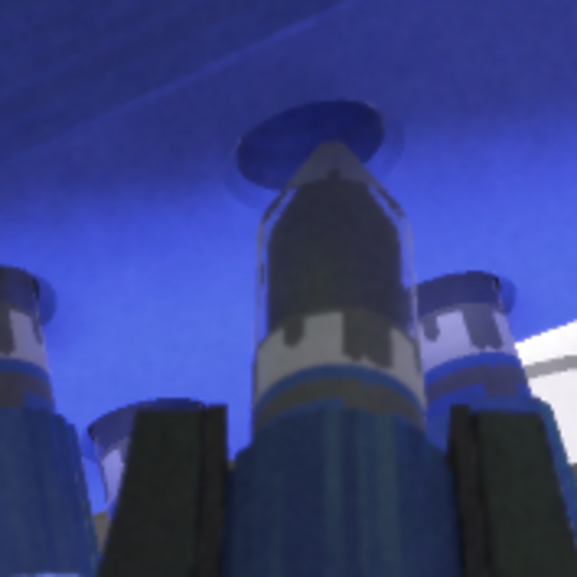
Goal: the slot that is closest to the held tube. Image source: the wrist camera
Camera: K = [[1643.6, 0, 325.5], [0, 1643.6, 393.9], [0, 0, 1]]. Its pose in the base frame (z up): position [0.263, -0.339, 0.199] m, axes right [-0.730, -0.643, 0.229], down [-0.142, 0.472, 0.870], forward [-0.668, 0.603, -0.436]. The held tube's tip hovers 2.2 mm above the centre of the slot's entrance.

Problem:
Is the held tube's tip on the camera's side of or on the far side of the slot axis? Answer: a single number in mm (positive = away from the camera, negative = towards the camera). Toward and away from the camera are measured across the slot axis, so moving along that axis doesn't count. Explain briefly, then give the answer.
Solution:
Tip at [332, 156], slot at [314, 159]
Gap along the axis ≈ 2.2 mm
Pushed straight in, it lands at [325, 134]
Its miss has a component of 21.3 px towards the camera
Scale that way ≈ 7.1 px/mm
Offset = 21.3 / 7.1 = 3.0 mm
So: -3.0
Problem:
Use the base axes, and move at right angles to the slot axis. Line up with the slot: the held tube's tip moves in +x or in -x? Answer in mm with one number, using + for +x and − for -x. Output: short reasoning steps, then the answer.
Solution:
Move right ≈ -1.4 mm, along [-0.64, -0.77, 0.00]
Move away from the camera ≈ 3.0 mm, along [-0.77, 0.64, 0.00]
x: -1.4 × -0.64 + 3.0 × -0.77 = -1.4 mm
So: -1.4
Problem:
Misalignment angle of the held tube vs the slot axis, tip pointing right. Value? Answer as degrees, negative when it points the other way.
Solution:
+9
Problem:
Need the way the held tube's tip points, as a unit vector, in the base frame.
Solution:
[-0.37, 0.10, -0.92]
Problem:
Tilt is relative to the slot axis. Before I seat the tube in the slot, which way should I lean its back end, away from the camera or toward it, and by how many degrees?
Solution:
Away from the camera, by 21 degrees.
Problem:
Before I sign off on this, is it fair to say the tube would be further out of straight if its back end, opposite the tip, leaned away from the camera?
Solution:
No
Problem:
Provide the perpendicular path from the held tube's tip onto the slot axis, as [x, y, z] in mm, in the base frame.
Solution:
[-1.4, 3.0, 0.0]
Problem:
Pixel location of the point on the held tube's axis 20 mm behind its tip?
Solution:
[335, 328]
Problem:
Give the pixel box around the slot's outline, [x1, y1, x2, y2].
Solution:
[239, 111, 388, 204]
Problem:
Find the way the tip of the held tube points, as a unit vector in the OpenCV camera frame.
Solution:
[-0.01, -0.70, 0.71]
